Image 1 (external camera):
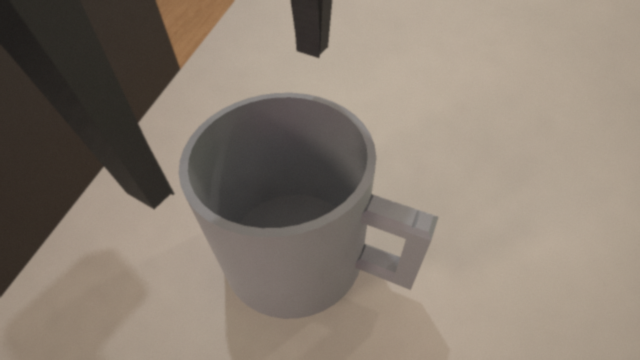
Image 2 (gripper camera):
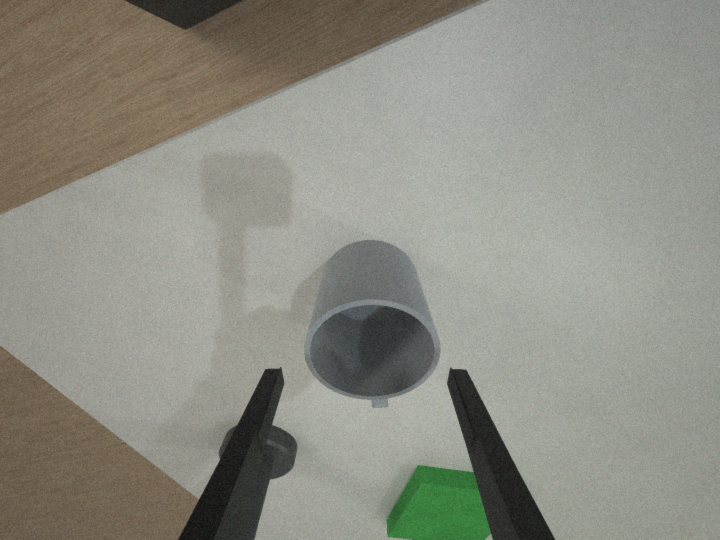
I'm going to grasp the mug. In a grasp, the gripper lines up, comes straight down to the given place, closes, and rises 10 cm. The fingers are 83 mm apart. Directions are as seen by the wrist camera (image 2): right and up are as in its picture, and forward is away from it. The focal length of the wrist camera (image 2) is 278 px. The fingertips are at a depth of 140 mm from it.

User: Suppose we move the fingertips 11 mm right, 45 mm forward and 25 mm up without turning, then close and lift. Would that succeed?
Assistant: No

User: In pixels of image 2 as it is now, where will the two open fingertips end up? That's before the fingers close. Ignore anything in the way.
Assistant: (318, 312) and (443, 311)

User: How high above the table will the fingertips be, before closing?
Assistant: 50 mm

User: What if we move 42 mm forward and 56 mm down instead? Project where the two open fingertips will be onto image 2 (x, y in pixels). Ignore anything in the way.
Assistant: (300, 436) and (427, 437)

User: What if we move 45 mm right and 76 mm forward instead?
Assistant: (367, 338) and (475, 338)
